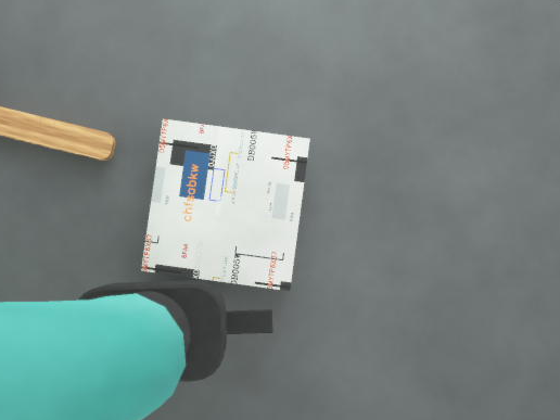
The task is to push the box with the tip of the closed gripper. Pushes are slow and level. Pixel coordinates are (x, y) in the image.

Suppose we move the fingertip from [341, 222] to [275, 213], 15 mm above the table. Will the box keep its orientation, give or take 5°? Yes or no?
Yes
